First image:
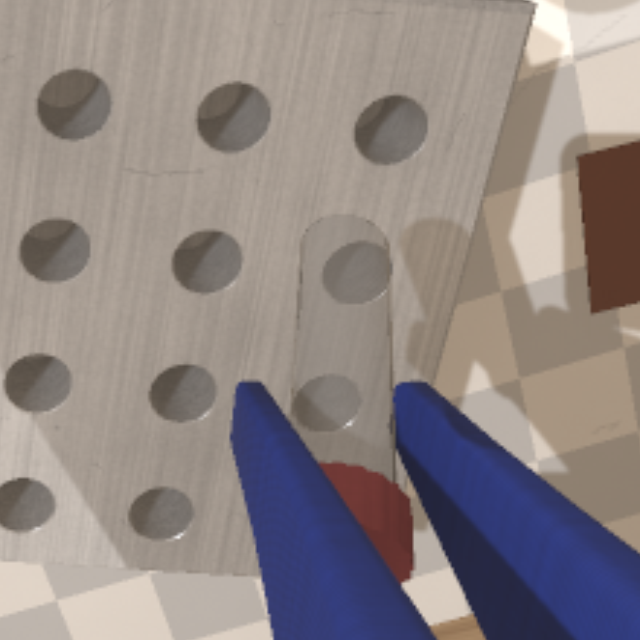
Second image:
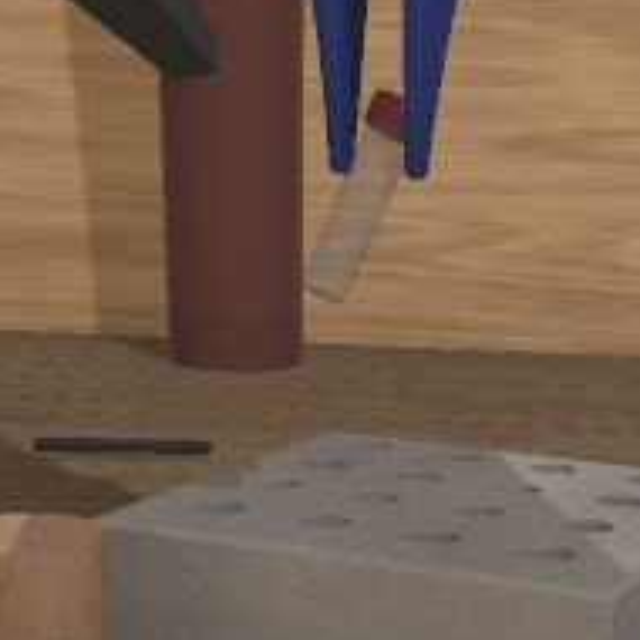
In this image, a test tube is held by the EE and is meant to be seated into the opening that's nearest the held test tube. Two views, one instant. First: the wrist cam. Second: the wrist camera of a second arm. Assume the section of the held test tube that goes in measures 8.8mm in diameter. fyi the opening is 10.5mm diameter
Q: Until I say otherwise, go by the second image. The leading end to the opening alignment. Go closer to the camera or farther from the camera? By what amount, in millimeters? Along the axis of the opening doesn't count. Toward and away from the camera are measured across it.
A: Farther, 0.2 mm
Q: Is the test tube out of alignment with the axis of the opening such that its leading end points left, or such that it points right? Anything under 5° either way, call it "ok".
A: Left
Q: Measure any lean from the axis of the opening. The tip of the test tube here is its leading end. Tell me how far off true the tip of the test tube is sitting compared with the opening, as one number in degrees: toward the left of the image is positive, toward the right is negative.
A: 24°
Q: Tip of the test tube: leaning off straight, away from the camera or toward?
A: Toward
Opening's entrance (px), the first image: (234,118)
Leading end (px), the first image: (344,241)
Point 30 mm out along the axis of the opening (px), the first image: (302,199)
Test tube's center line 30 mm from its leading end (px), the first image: (340,488)
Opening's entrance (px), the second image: (324,520)
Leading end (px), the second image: (321,294)
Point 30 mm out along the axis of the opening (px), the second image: (324,362)
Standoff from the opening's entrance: 42.2 mm
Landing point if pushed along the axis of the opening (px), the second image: (321,521)
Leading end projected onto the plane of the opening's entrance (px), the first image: (237,116)
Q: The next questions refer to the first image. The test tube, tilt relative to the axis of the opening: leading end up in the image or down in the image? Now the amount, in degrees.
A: Up, 20°
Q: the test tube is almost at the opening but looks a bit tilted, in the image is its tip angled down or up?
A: its tip is angled up.
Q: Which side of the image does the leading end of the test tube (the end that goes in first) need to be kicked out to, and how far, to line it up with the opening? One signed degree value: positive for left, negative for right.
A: 17°
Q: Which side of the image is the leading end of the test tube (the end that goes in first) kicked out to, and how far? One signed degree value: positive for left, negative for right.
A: -17°
